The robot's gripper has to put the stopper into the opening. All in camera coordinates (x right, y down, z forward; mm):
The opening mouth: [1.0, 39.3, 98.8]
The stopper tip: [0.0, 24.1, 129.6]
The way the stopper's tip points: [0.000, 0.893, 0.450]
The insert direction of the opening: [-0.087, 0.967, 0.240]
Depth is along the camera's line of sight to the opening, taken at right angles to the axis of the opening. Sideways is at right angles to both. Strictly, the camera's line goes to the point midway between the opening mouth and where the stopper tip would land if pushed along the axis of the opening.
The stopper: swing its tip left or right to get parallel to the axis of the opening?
left
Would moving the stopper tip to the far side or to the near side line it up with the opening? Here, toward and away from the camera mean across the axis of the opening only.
near side
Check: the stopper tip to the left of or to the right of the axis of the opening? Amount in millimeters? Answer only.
3.4 mm left
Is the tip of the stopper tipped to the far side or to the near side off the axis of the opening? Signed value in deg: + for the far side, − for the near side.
13.1
